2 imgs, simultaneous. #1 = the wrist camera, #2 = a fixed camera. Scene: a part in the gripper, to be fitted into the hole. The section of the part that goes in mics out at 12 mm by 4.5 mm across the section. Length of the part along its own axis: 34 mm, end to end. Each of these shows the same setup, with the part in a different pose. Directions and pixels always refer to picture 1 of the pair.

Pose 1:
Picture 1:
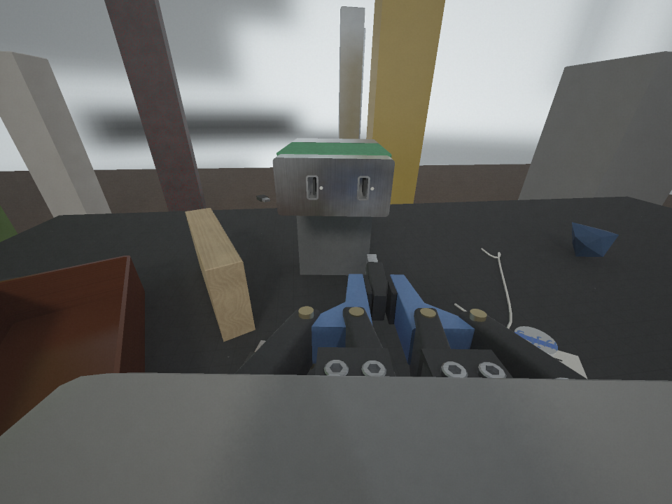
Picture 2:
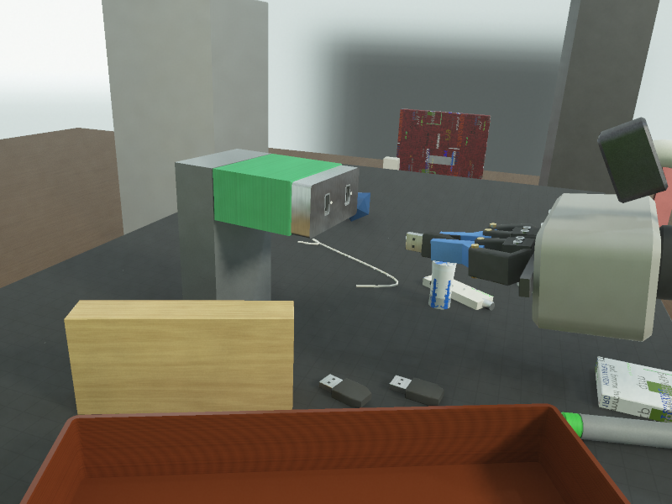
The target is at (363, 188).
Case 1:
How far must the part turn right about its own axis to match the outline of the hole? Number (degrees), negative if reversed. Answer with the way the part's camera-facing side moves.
0
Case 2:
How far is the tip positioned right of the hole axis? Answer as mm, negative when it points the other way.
-6
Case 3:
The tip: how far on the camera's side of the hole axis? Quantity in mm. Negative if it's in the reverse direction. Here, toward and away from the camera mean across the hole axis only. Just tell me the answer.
-25
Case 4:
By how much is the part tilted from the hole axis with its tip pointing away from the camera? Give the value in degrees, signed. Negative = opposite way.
+1
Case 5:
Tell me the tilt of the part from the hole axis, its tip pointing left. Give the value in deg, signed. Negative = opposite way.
0
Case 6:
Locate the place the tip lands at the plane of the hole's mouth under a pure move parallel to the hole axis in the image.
(362, 227)

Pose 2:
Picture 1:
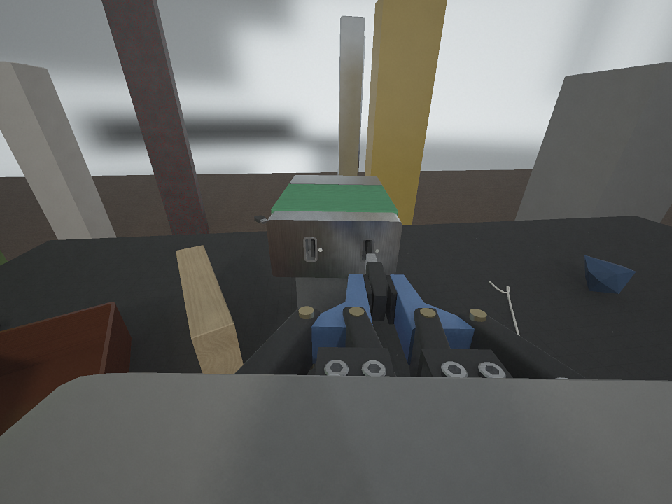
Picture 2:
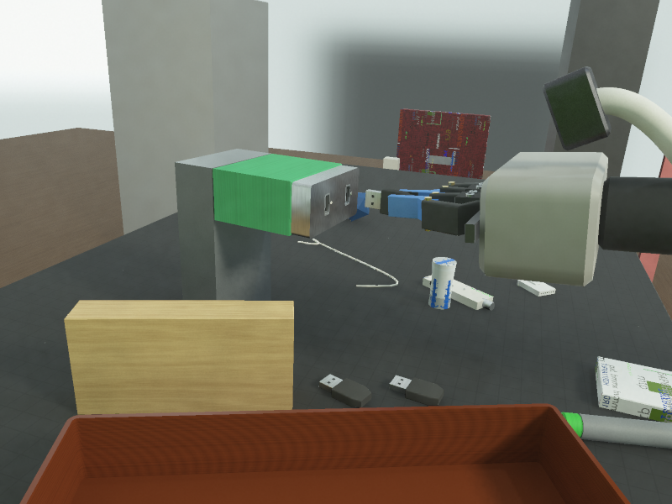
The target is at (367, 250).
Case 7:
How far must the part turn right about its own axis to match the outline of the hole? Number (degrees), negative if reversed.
0
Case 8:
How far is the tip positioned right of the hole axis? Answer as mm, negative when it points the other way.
0
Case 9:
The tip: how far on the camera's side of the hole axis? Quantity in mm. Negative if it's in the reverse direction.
0
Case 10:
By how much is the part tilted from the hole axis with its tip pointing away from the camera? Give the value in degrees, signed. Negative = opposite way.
0
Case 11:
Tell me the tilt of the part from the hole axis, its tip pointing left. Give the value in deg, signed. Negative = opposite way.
0
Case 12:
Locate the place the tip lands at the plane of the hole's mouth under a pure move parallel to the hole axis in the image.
(367, 250)

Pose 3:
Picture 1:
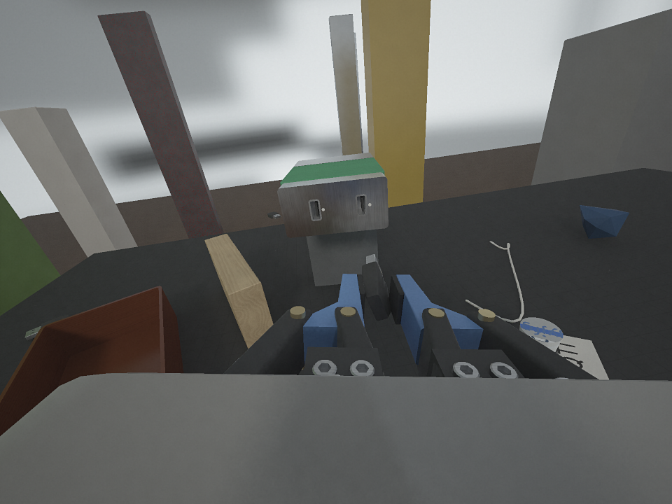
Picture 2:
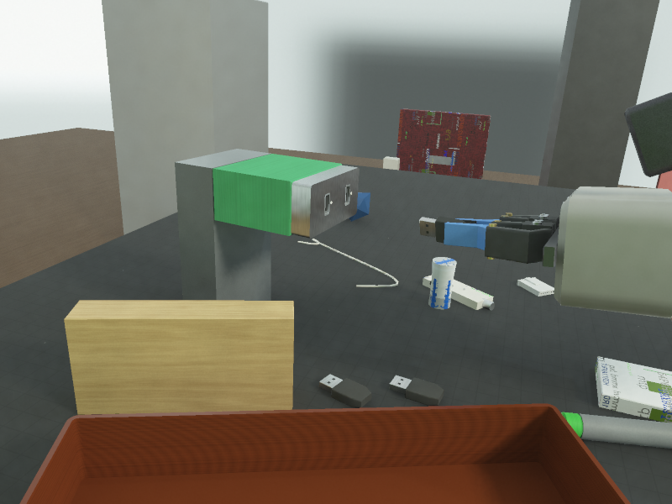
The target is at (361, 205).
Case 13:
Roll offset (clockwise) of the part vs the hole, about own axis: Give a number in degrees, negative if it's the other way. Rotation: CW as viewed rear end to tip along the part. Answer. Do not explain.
-17
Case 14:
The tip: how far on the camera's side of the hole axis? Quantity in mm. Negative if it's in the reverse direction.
-13
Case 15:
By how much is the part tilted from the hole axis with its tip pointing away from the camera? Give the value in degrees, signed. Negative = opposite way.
+2
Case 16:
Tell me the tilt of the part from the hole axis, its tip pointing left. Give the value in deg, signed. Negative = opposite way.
-4
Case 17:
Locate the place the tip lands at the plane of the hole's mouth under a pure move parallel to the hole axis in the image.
(364, 223)

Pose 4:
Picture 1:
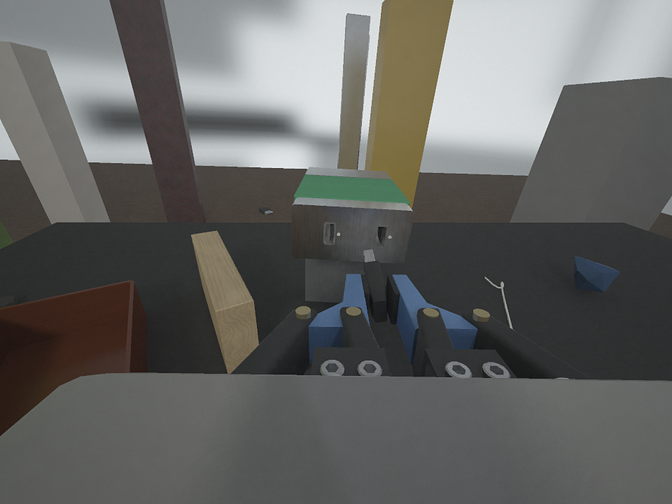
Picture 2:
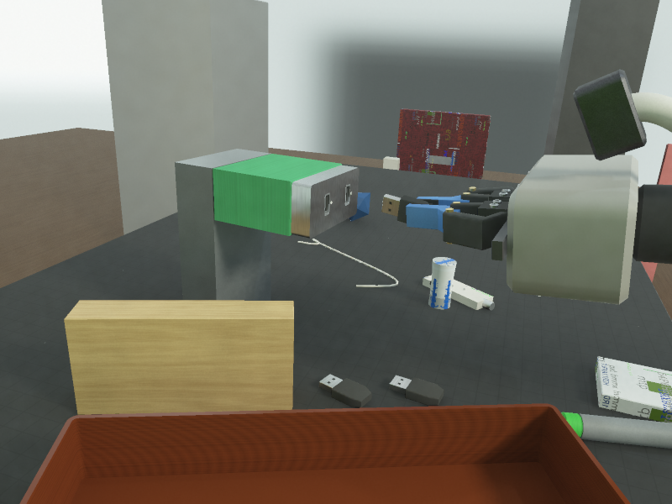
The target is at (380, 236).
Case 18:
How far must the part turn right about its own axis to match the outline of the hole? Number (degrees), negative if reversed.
+12
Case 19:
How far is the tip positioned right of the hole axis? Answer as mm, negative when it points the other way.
-9
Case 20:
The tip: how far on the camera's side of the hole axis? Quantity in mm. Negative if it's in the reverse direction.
+5
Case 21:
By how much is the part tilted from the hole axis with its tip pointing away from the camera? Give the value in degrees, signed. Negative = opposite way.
-8
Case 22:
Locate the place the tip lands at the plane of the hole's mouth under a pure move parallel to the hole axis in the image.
(363, 232)

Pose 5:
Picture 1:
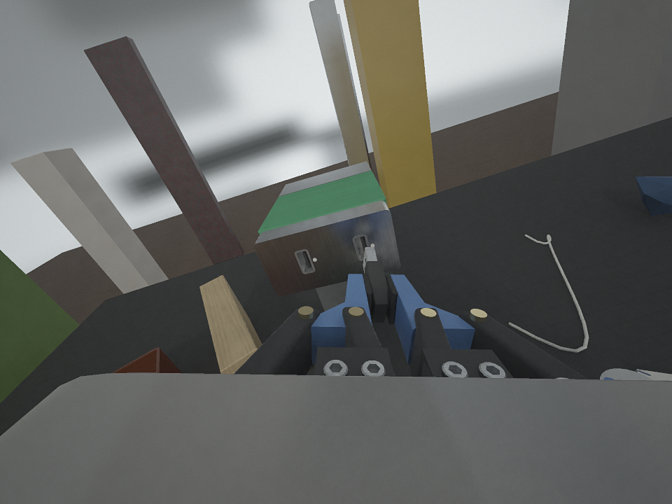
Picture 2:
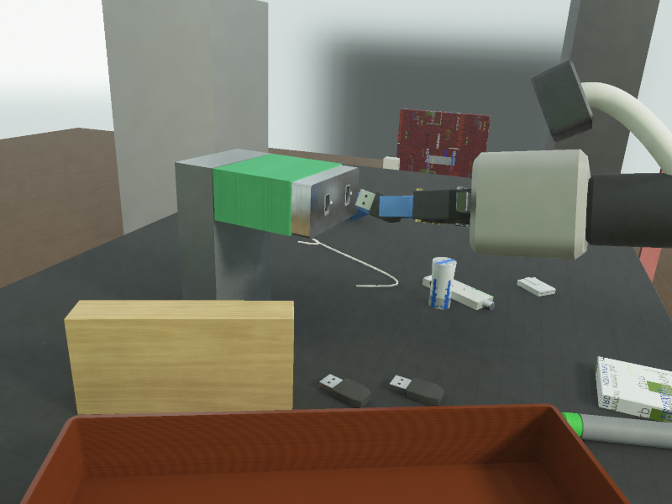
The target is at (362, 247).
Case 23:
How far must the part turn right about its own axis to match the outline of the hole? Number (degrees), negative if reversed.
-16
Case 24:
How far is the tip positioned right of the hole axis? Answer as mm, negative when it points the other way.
+2
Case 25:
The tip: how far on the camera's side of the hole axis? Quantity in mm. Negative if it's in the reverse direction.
-1
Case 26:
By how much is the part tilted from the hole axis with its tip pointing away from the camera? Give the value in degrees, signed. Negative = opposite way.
-11
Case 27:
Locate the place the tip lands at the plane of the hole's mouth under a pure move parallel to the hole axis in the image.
(366, 248)

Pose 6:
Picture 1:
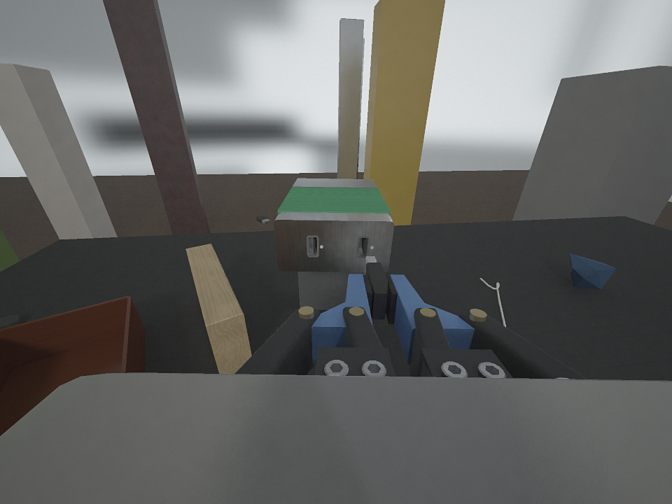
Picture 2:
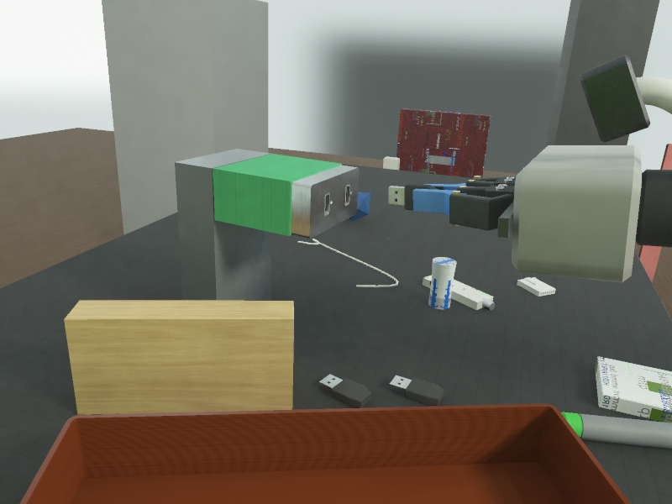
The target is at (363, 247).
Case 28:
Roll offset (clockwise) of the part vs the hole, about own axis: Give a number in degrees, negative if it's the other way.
0
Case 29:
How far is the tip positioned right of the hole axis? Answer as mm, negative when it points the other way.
+1
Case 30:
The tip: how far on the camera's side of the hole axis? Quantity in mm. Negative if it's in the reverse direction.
+5
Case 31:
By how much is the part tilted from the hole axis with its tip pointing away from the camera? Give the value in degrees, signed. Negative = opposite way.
+4
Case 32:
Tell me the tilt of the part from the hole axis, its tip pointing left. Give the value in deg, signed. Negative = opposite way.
+1
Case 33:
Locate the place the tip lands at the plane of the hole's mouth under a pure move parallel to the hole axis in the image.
(364, 240)
